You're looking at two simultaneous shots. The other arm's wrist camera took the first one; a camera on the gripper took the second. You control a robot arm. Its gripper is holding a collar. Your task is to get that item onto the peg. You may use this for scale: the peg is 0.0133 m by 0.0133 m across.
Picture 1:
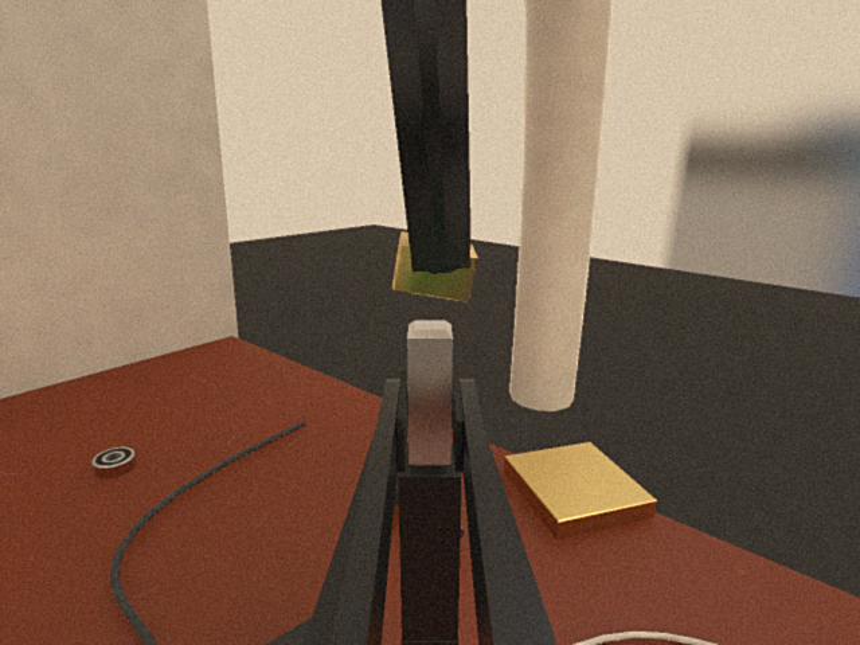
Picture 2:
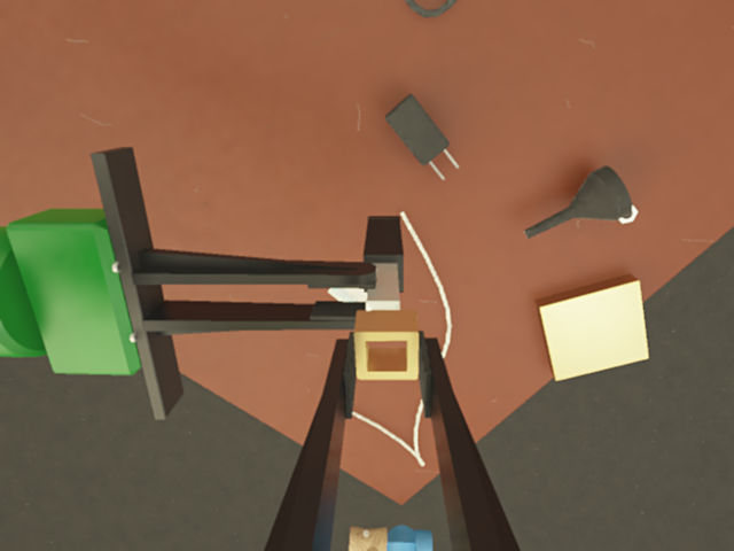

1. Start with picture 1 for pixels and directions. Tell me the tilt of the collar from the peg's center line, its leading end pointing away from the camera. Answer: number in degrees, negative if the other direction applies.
0.9
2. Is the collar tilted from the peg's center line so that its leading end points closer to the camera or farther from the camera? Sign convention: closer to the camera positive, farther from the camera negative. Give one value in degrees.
-0.9
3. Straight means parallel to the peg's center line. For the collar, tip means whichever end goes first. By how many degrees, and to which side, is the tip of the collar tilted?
9.8° to the left
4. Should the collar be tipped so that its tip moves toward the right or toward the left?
Its tip should move toward the right.
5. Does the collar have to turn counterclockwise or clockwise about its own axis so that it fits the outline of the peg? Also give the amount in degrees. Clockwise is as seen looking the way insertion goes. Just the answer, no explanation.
Clockwise, 1.0°
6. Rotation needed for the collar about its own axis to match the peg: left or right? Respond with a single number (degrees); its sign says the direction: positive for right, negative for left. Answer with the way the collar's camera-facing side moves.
-1.0
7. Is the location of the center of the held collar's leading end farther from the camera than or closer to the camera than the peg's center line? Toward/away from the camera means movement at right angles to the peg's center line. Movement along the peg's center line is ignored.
Farther
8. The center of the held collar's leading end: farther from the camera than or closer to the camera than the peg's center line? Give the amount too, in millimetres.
Farther, 2 mm
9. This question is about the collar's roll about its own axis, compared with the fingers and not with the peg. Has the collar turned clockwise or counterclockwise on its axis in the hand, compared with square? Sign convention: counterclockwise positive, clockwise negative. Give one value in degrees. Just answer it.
0.2
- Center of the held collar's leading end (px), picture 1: (429, 286)
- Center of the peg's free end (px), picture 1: (429, 324)
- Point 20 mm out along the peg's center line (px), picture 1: (429, 259)
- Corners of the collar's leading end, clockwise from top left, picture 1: (395, 271), (463, 282), (469, 302), (391, 290)
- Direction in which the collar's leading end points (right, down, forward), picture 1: [-0.17, 0.93, 0.32]
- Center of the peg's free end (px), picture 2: (383, 318)
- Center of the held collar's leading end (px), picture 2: (387, 333)
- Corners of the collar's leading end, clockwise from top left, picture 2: (356, 309), (417, 309), (416, 355), (359, 355)
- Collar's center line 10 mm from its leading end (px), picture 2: (386, 351)
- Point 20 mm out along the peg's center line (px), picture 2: (382, 344)
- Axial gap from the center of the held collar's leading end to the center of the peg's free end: 12 mm
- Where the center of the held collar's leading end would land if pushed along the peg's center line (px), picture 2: (387, 318)
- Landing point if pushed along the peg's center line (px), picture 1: (429, 323)
